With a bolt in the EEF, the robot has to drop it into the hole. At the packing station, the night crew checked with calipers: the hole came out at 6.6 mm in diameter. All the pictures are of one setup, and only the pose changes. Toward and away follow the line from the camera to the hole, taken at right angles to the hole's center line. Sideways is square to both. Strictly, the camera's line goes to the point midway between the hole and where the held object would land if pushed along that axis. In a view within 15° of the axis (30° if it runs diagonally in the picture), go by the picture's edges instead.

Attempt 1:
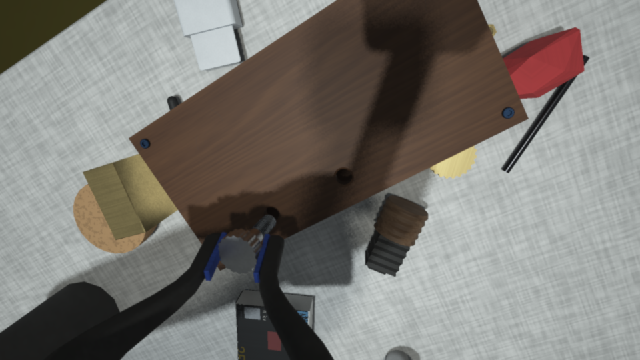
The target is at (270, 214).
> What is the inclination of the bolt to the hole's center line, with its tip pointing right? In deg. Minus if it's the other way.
9
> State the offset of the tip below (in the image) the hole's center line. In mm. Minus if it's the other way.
-1
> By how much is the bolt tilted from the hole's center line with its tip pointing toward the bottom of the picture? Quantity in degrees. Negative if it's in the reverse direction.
-3

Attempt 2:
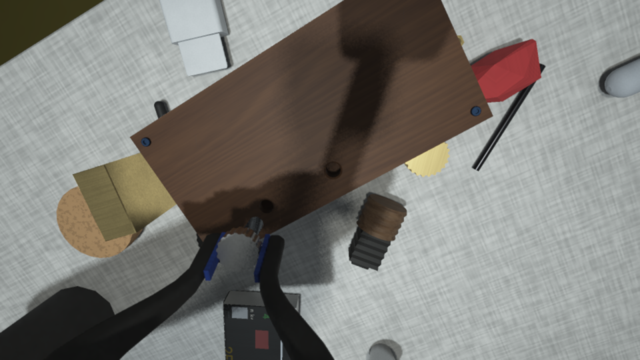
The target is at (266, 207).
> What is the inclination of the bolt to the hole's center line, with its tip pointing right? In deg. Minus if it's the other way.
0
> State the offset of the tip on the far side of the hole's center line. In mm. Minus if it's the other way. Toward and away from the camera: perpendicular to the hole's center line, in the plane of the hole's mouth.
0
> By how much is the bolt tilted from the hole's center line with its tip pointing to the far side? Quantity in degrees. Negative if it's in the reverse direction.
0

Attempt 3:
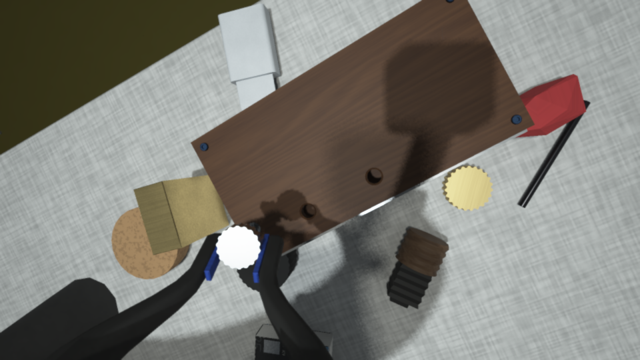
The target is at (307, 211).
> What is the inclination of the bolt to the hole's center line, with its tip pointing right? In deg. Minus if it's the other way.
-10
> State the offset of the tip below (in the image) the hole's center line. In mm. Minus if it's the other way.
3
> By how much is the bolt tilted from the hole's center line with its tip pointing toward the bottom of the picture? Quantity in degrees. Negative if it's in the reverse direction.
-1

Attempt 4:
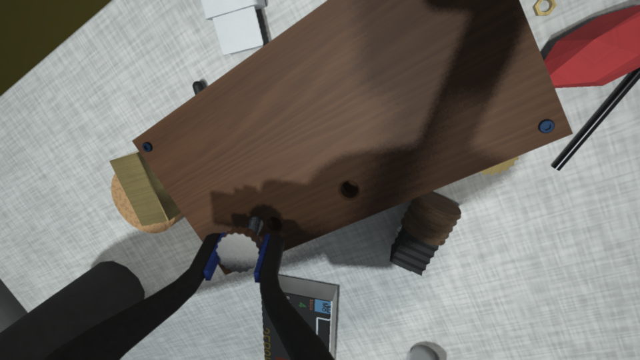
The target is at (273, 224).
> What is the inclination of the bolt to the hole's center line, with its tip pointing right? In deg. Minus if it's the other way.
-5
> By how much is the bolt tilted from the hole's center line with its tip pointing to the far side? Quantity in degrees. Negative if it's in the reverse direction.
12

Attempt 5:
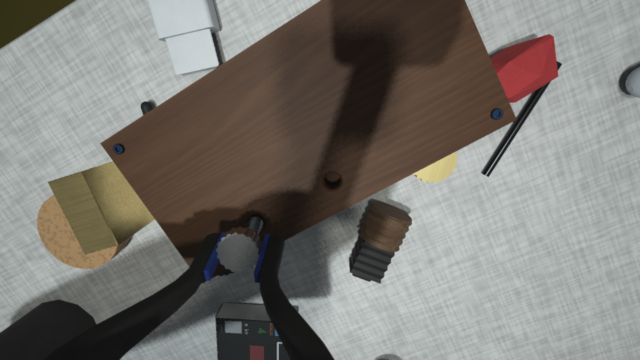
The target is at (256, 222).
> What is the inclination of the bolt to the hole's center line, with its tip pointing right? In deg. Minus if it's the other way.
0
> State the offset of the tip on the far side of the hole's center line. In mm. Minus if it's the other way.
0
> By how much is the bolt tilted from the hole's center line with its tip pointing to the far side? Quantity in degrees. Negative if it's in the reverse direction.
0

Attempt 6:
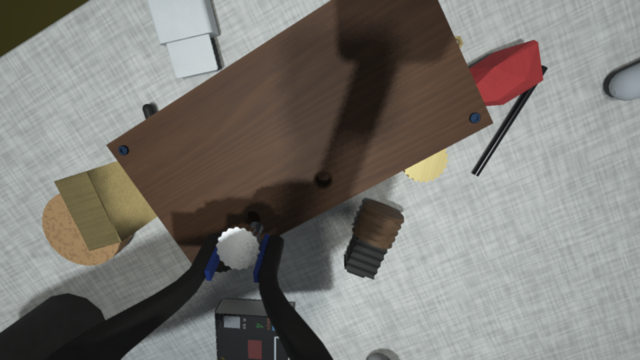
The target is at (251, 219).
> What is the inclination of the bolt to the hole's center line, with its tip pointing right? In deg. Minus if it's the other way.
0
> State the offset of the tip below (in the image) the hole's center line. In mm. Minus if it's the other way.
0
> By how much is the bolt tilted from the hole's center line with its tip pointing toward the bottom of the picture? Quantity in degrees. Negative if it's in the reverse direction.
8

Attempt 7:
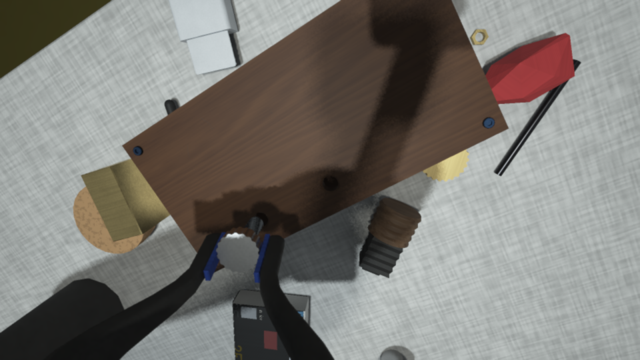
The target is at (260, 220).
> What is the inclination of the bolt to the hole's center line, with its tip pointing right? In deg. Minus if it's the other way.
-4
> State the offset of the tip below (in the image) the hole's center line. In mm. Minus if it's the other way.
-3
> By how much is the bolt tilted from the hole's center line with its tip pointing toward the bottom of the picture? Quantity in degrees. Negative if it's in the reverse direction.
2

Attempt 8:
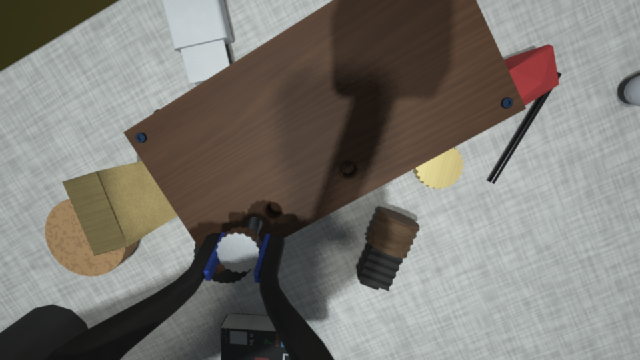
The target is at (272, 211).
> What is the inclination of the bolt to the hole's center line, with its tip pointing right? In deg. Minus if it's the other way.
-1
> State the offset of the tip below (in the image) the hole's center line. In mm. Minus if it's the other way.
4
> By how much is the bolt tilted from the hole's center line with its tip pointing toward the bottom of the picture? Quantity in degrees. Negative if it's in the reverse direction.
-4
